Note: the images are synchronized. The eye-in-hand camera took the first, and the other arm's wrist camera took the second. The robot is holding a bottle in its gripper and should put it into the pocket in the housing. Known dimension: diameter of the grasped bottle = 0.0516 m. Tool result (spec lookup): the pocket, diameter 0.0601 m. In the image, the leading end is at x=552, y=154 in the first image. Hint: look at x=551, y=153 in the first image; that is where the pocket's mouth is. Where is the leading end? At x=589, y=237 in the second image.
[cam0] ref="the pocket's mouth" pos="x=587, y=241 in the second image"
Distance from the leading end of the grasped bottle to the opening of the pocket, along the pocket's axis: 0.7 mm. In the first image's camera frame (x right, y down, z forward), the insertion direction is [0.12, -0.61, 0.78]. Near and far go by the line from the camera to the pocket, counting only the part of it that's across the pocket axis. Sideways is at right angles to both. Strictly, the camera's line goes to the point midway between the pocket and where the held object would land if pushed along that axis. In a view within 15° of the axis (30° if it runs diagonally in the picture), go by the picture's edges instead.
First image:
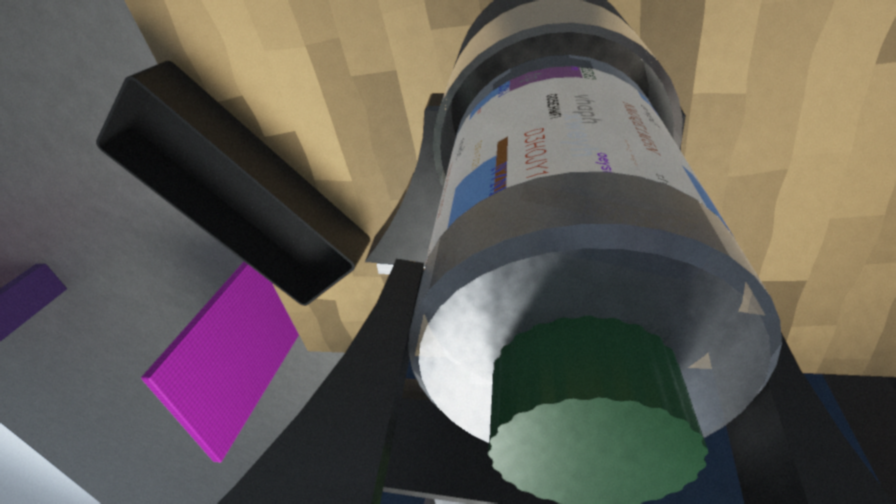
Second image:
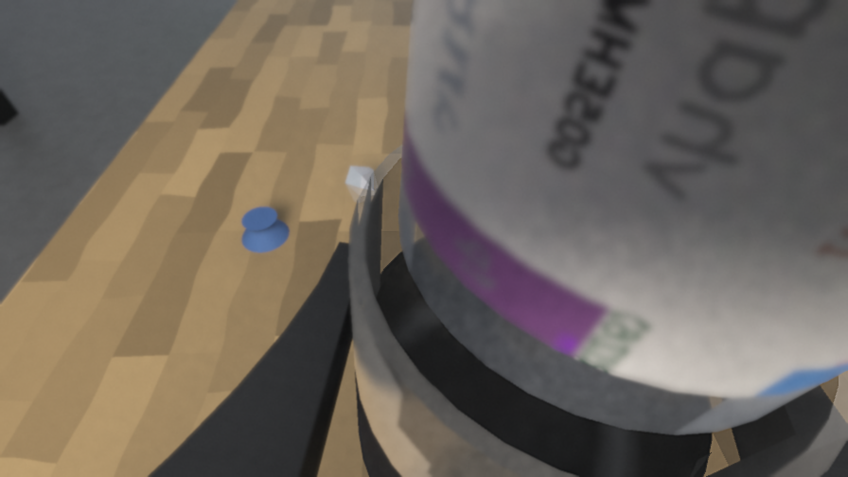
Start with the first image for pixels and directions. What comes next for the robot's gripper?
It's lined up and straight, so slide it straight in.
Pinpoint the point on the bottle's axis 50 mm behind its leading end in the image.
x=569, y=280
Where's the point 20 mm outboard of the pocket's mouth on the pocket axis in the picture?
x=557, y=192
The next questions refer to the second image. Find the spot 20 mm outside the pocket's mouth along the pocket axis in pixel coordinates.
x=659, y=112
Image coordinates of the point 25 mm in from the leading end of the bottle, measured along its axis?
x=689, y=58
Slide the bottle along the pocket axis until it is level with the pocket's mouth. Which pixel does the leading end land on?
x=587, y=241
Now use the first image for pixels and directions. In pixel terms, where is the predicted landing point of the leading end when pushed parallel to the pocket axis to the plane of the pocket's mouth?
x=551, y=153
